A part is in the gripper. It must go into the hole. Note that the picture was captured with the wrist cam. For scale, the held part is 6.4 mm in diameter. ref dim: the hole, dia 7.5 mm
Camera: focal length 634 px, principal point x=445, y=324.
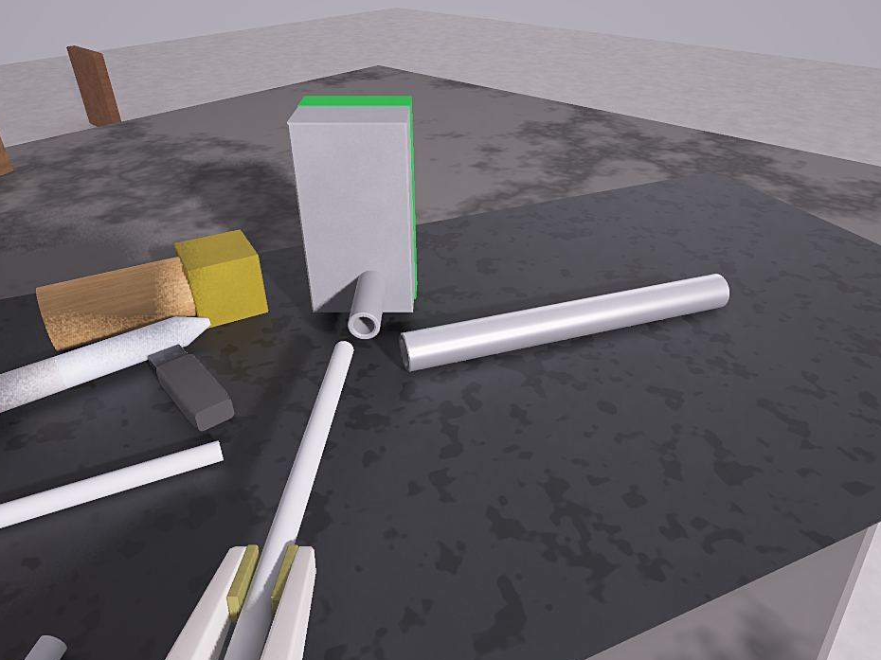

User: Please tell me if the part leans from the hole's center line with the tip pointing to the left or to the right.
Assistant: Right

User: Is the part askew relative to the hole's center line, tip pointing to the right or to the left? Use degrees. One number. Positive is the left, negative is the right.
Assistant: -3

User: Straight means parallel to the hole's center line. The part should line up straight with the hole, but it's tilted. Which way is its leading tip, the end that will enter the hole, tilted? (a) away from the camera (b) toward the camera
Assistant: a

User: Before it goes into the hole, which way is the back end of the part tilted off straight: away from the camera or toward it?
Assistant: The back end is tilted 2° toward the camera.

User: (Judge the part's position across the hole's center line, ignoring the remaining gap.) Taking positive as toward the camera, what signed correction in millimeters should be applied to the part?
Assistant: +3 mm

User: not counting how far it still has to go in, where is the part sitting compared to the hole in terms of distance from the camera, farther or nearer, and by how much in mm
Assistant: farther, 3 mm

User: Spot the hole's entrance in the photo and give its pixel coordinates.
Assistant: x=363, y=326

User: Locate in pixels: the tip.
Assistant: x=344, y=349

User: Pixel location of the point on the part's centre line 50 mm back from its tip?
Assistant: x=311, y=448

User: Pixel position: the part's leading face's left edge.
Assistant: x=335, y=347

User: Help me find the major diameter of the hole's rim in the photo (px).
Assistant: 21 px

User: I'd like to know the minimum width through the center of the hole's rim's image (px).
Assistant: 17 px

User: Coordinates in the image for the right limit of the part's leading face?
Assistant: x=353, y=351

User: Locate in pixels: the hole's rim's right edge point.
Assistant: x=374, y=328

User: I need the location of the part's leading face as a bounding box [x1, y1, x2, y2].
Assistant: [335, 341, 353, 356]

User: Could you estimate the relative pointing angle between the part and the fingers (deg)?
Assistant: 9°

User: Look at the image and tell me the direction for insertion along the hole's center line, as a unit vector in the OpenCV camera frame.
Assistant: [0.00, -0.55, 0.83]

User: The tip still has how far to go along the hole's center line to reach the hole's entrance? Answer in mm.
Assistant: 11 mm

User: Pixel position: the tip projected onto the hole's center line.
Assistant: x=360, y=344

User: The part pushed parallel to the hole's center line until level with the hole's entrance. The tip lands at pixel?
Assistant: x=348, y=331

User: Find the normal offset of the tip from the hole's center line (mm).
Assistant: 6 mm
